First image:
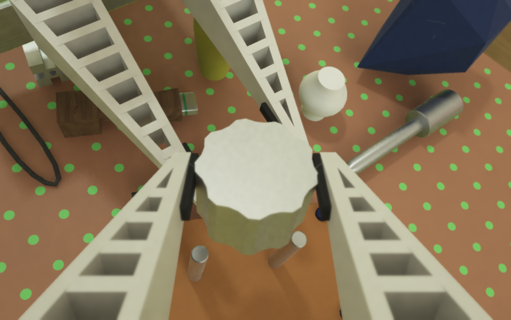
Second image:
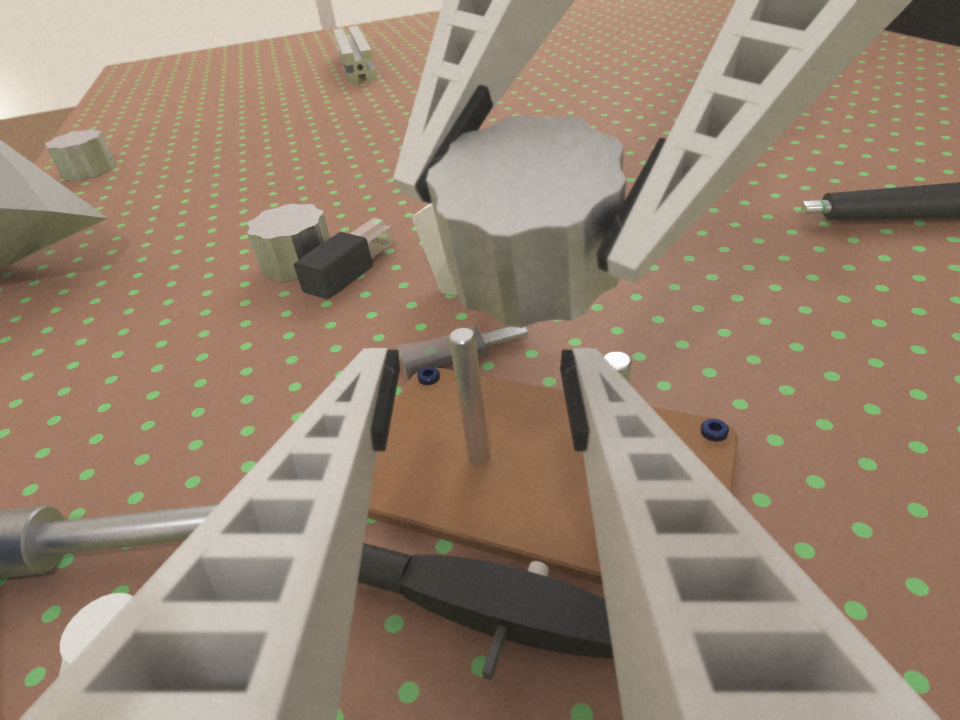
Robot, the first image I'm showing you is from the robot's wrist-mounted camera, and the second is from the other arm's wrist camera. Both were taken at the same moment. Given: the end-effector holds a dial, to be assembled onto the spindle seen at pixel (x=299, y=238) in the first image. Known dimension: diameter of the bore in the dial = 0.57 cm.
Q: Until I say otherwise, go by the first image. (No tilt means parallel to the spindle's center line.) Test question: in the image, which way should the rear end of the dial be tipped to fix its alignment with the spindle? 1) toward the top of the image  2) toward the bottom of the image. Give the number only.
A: 2

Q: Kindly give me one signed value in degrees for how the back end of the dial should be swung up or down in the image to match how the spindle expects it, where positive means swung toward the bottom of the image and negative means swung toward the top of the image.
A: +12°

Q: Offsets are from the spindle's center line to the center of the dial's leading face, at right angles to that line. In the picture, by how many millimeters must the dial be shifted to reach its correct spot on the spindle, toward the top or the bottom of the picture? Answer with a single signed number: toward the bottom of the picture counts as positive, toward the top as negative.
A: +2.6 mm

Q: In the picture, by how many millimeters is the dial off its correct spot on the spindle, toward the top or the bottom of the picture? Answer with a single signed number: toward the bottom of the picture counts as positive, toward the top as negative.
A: -2.6 mm

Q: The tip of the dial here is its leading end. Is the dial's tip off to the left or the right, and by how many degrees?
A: The right, 4°

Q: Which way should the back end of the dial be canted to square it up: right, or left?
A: It should be canted right.

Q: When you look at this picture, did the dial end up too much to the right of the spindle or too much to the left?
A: left
